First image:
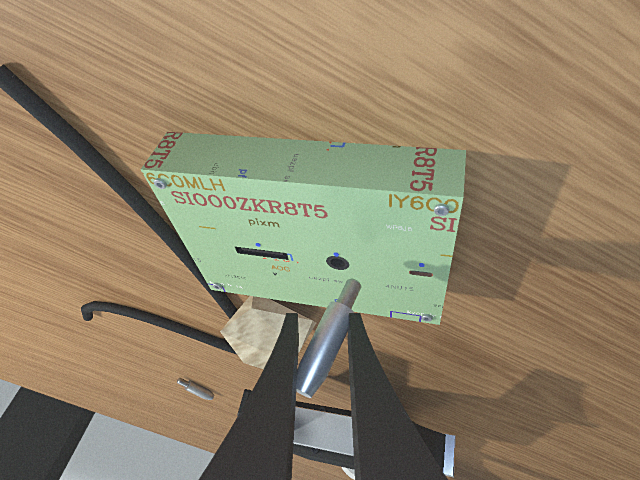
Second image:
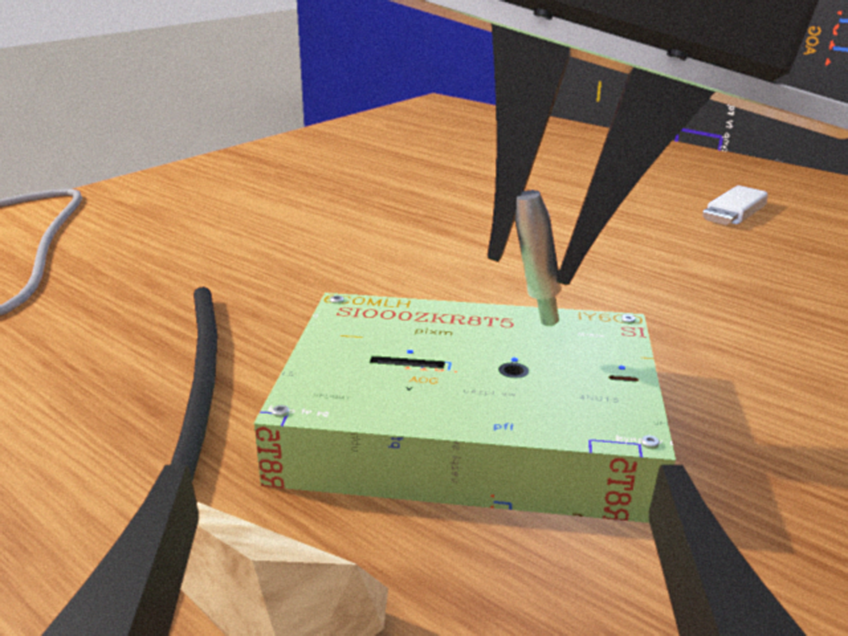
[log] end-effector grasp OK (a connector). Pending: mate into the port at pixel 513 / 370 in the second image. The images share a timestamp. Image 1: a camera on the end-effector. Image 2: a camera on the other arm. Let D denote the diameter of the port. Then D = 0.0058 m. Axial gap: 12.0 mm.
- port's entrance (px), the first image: (337, 262)
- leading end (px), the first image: (355, 281)
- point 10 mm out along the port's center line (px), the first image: (331, 285)
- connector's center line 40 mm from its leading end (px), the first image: (302, 391)
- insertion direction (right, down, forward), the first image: [0.23, -0.77, 0.59]
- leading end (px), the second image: (550, 323)
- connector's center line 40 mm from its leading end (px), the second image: (528, 196)
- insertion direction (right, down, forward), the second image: [-0.01, 0.88, 0.47]
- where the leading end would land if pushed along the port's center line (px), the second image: (547, 359)
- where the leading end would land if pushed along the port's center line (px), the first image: (361, 253)
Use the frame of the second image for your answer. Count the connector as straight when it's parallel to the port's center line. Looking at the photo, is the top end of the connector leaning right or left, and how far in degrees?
Left, 13°
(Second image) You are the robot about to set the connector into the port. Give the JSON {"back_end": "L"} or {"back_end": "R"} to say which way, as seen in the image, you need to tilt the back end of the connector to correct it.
{"back_end": "R"}
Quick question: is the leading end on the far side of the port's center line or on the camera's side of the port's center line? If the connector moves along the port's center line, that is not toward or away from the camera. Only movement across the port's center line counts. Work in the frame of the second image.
far side
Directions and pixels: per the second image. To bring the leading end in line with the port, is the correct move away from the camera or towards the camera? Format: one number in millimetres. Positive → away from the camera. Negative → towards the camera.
-8
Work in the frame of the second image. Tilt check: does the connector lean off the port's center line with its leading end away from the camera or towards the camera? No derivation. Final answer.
away
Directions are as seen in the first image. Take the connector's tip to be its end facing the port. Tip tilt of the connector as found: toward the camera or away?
As found, the tip is tilted 8° toward the camera.
